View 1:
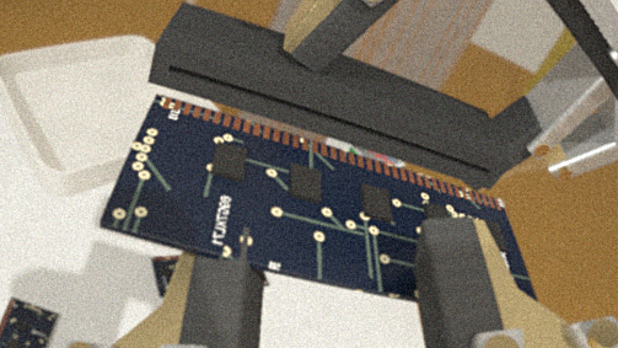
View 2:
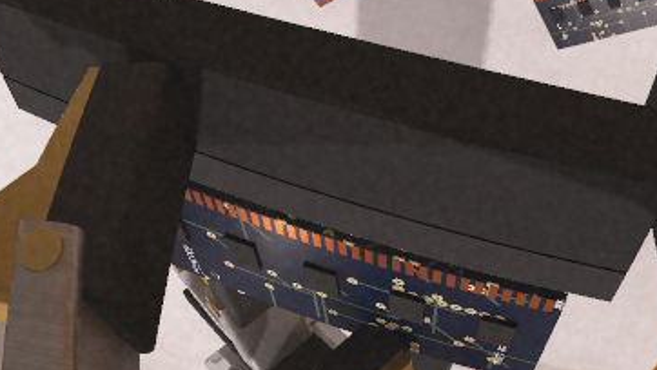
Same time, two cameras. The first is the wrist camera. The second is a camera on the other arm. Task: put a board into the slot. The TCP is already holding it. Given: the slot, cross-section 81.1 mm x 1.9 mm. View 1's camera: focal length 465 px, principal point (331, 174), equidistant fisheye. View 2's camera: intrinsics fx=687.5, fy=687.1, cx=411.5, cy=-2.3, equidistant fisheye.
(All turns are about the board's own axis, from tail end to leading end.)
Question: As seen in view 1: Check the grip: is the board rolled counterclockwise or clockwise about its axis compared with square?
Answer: Clockwise

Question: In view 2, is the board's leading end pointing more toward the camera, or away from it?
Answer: Toward

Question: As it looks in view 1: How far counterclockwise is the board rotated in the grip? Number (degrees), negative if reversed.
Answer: -25.0
